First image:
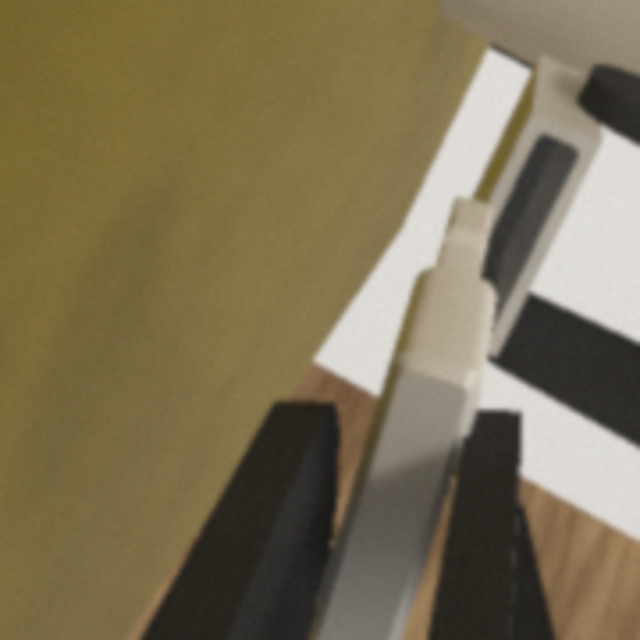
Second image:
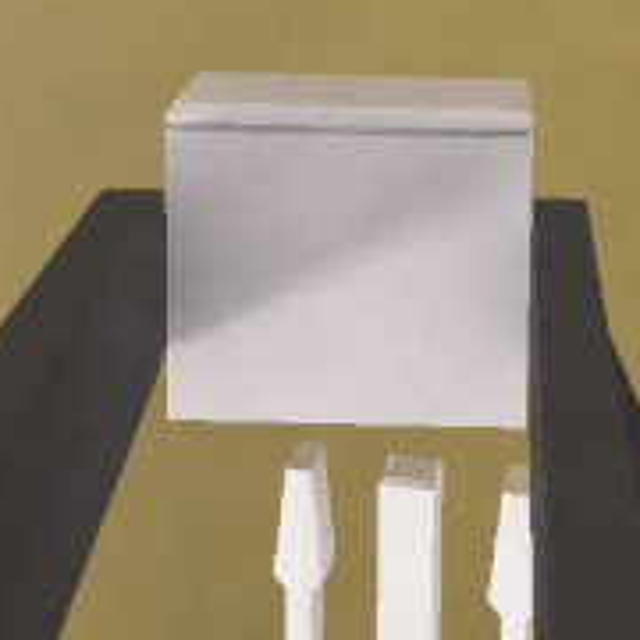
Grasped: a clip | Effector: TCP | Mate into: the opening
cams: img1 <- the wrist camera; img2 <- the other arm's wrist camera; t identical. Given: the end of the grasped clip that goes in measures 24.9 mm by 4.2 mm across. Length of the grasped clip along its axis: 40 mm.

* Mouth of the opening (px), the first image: (513, 237)
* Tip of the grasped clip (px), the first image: (445, 293)
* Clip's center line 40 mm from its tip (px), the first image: (387, 532)
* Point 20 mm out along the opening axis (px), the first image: (503, 317)
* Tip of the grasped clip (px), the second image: (411, 467)
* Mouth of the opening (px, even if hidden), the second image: (353, 391)
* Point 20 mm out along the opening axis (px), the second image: (350, 608)
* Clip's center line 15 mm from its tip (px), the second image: (409, 620)
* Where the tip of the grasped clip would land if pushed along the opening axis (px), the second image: (413, 358)
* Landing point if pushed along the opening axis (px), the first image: (455, 253)
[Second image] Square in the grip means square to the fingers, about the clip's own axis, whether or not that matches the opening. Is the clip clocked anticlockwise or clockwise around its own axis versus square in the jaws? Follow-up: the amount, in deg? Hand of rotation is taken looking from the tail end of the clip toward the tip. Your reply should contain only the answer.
Clockwise, 14.6°
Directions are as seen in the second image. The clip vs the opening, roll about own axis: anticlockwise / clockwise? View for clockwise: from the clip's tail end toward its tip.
Anticlockwise
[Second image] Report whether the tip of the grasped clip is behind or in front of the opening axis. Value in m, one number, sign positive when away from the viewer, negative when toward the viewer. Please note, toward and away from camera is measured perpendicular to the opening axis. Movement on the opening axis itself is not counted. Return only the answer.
0.0049
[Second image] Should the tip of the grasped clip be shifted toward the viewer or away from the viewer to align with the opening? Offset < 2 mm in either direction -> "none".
Toward
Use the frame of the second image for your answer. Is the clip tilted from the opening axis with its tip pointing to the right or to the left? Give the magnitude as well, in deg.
Left, 0.1°
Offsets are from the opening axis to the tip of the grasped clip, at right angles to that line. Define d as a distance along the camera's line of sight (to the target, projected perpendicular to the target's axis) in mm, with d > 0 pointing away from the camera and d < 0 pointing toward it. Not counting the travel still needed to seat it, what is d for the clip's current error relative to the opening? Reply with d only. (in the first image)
3.3
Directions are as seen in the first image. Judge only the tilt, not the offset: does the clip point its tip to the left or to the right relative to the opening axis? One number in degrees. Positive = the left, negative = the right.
0.0
